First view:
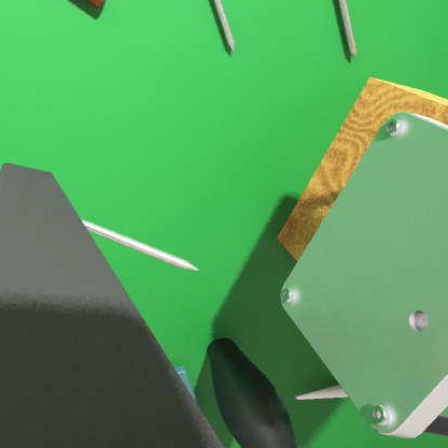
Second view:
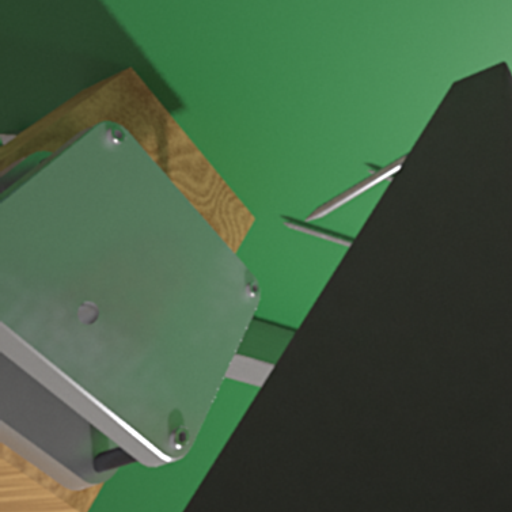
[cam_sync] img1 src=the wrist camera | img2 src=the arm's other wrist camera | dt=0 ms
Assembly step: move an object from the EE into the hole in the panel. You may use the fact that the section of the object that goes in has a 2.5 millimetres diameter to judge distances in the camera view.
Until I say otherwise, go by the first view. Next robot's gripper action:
Swing the object's back end 11° down in the image and 19° towards the camera, pivoting on its tip. Shift the object 2 mm down in the image and 3 mm towards the camera. Then slide it straight in.
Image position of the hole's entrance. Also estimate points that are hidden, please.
[418, 320]
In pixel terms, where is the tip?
[198, 270]
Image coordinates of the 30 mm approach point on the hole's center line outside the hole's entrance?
[314, 300]
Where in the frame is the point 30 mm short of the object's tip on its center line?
[88, 226]
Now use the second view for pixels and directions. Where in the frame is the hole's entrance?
[88, 312]
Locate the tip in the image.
[305, 220]
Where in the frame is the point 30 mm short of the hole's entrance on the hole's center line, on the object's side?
[188, 274]
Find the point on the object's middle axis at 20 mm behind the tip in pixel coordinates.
[382, 173]
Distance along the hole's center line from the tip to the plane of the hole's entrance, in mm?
61 mm
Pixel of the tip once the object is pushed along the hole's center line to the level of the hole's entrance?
[96, 301]
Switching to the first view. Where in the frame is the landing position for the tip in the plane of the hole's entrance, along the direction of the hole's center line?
[408, 312]
